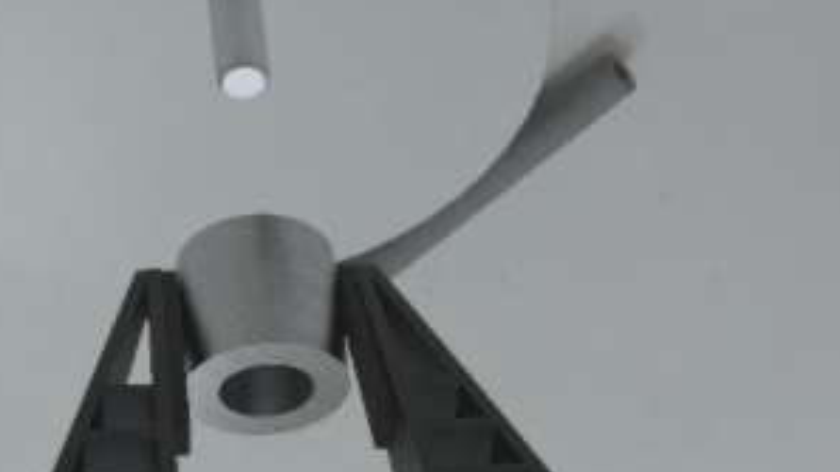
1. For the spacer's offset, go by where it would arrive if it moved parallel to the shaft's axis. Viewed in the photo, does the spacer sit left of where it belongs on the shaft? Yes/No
Yes
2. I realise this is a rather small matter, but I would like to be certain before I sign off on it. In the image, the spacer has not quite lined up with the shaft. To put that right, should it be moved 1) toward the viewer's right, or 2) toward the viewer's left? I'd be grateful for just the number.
1
